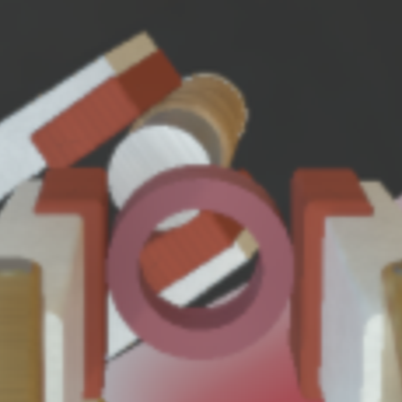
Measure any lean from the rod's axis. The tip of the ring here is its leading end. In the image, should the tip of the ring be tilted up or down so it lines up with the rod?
down
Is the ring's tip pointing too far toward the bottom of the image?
No
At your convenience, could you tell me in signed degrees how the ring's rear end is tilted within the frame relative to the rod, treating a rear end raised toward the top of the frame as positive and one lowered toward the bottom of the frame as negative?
-6°
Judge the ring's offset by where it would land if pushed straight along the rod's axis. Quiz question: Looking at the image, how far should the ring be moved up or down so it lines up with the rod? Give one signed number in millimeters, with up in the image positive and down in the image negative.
+6.1 mm
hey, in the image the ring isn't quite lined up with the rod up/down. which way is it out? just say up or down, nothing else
down
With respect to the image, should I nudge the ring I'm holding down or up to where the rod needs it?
up
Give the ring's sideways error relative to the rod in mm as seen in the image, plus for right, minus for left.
+6.6 mm
